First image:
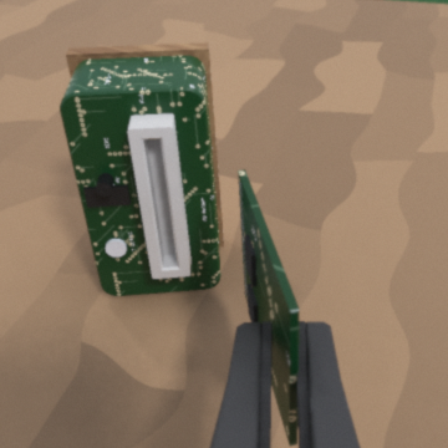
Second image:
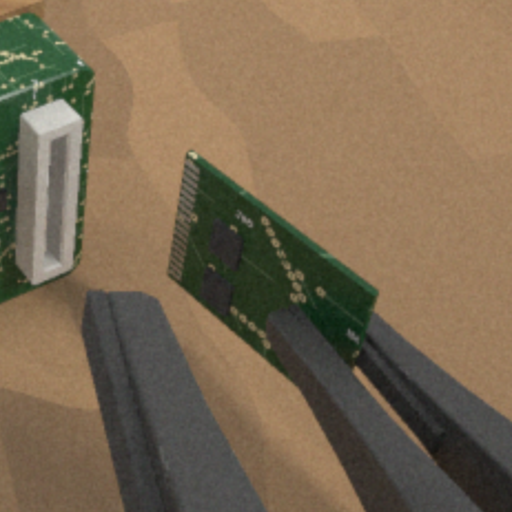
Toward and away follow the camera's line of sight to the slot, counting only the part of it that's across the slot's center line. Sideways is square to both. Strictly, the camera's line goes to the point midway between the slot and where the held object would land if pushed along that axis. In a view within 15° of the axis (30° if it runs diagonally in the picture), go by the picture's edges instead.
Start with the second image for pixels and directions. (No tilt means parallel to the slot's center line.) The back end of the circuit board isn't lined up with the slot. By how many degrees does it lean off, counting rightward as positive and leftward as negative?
+6.7°
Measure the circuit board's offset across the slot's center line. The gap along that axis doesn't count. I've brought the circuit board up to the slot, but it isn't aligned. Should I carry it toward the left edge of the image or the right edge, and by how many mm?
The left edge, 17.3 mm
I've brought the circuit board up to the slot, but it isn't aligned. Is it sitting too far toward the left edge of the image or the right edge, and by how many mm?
The right edge, 17.3 mm
